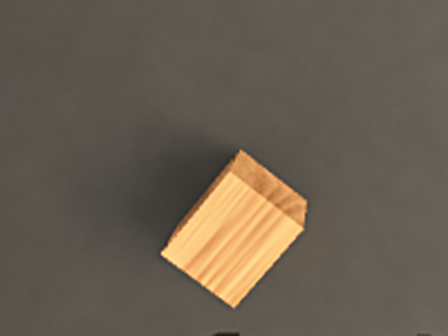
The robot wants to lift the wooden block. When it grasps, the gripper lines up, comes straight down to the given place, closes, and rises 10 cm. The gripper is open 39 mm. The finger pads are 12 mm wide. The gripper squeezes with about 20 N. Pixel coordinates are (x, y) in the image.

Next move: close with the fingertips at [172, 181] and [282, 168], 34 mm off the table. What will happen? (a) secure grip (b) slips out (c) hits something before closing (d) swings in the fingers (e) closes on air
e
